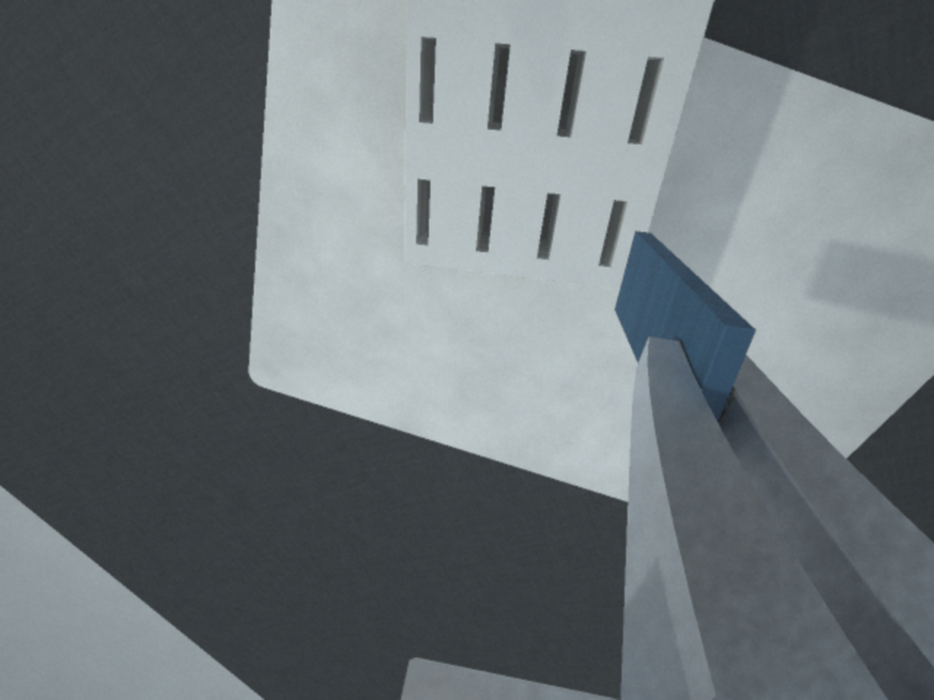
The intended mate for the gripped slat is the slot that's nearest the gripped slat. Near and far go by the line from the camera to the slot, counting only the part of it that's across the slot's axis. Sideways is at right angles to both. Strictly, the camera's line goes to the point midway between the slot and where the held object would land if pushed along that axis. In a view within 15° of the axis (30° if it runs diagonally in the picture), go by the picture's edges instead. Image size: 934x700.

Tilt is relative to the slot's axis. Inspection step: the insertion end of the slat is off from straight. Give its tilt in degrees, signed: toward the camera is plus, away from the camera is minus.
-4°
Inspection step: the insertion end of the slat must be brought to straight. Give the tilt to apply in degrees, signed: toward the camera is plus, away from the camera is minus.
4°
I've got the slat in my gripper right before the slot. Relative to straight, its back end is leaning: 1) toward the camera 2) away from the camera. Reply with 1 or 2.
1
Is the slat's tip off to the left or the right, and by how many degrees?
The left, 2°
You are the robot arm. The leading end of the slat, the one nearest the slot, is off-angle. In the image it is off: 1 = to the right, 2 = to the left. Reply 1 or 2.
2
